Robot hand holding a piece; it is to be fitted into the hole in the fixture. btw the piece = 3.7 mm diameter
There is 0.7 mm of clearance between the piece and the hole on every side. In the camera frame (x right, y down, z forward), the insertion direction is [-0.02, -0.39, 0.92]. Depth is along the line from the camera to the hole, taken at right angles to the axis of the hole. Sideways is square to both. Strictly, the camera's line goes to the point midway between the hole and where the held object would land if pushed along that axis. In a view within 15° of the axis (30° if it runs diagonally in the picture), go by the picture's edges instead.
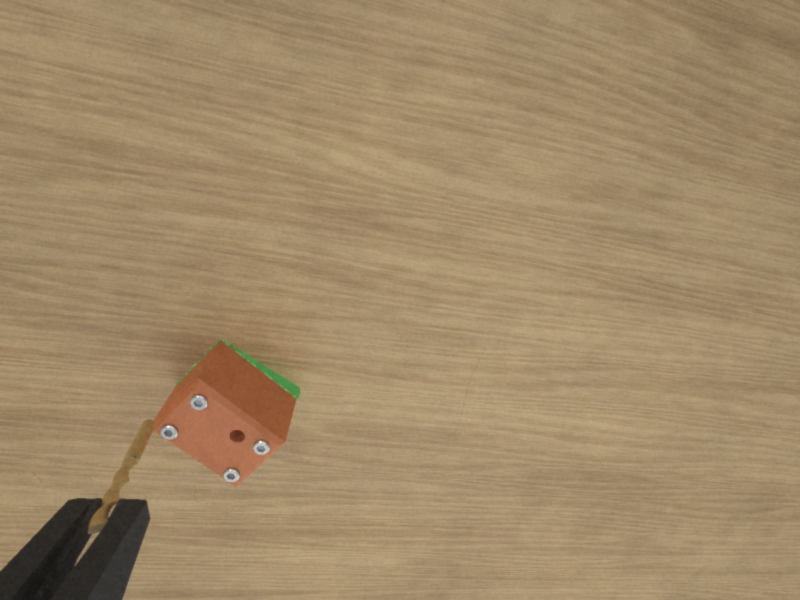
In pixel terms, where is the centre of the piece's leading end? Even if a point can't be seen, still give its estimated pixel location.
(149,424)
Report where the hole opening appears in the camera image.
(237,436)
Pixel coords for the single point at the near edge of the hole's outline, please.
(240,430)
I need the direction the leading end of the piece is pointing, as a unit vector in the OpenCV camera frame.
[-0.23, -0.18, 0.96]
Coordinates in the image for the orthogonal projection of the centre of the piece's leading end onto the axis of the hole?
(222,473)
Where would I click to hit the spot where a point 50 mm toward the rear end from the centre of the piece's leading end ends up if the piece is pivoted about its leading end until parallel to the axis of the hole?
(59,563)
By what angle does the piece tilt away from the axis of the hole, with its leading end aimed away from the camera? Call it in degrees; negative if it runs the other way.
17
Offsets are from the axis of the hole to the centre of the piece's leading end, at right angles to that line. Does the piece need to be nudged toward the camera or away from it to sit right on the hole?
Away from it
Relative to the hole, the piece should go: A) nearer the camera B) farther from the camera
B
